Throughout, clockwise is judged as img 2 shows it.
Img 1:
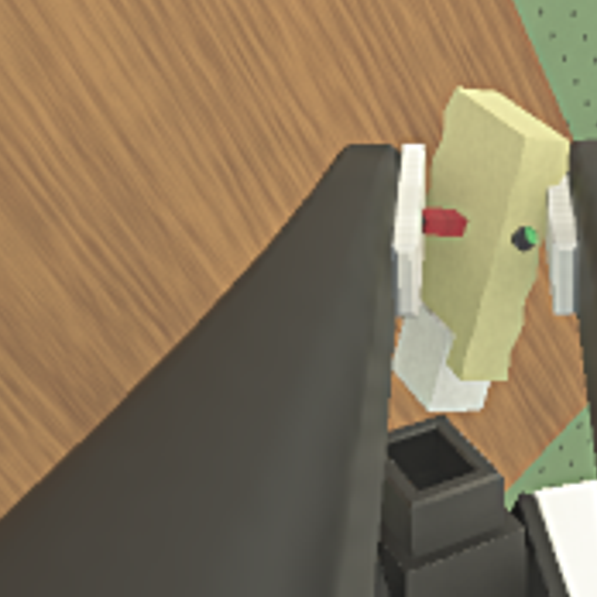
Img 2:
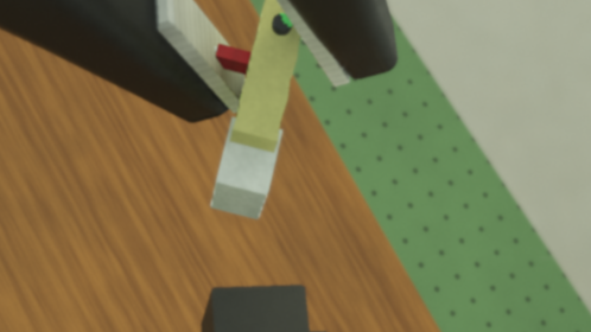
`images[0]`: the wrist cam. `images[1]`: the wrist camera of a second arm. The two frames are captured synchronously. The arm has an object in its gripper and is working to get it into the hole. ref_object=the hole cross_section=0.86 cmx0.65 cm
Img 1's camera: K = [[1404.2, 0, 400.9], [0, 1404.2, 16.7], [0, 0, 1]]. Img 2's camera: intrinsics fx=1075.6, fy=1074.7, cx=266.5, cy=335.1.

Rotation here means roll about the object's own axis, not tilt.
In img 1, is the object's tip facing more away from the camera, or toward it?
away
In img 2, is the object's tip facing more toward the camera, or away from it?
toward
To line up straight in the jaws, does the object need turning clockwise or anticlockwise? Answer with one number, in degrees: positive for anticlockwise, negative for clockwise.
30
